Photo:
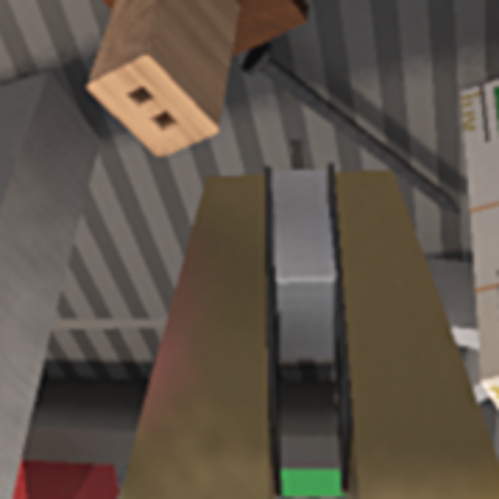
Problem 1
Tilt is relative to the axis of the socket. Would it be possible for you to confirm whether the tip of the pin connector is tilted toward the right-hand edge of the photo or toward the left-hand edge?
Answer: It is tilted toward the left-hand edge.
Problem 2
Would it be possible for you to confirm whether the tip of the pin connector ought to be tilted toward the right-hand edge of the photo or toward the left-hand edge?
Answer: It ought to be tilted toward the right-hand edge.
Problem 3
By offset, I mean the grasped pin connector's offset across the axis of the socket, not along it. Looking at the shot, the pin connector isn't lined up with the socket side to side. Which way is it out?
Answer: Right
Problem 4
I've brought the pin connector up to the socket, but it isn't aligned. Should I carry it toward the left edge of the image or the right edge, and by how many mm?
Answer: The left edge, 19.7 mm
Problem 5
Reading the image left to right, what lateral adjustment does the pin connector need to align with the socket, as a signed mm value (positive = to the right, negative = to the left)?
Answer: -19.7 mm
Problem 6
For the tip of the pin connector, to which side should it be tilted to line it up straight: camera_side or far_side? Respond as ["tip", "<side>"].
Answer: ["tip", "camera_side"]
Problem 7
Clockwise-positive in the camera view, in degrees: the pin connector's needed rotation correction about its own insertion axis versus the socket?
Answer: -32°
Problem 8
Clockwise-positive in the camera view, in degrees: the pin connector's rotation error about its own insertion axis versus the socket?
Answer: 32°
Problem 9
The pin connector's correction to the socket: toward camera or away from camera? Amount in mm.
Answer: Toward camera, 2.2 mm.
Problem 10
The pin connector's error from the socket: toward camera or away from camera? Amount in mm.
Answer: Away from camera, 2.2 mm.
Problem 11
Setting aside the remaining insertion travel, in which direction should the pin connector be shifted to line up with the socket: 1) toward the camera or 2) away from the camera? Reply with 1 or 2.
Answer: 1
